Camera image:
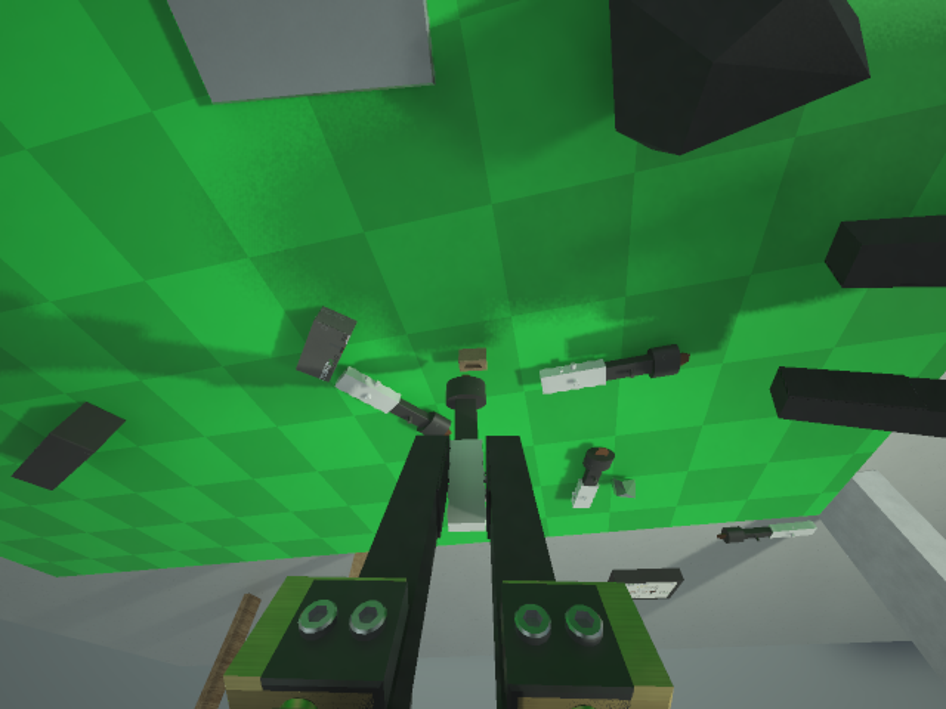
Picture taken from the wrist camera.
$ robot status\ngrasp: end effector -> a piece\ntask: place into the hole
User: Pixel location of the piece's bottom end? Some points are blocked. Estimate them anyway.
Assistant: [465, 375]
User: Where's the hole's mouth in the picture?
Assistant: [472, 366]
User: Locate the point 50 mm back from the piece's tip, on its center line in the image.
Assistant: [466, 464]
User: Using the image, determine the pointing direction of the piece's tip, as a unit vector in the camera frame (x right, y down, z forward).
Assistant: [-0.02, -0.62, 0.78]
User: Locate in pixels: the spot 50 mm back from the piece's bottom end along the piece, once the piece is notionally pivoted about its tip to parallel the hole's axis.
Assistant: [462, 465]
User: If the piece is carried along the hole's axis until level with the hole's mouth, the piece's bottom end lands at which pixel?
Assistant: [465, 368]
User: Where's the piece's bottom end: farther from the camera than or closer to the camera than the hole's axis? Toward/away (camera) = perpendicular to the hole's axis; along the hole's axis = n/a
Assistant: Farther
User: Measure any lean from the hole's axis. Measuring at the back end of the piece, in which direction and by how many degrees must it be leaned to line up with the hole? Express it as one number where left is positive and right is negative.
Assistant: +1.7°
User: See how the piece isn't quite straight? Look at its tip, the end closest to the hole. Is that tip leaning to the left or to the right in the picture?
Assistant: Left
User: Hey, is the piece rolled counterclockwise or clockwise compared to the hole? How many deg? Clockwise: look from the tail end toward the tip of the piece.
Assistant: Unclear from this view: somewhere between 16.0° clockwise and 13.0° counterclockwise. A closer look or another angle would help.
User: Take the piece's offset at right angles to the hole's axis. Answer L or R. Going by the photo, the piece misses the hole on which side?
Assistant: L
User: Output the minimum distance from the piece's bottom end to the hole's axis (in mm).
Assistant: 3.9 mm
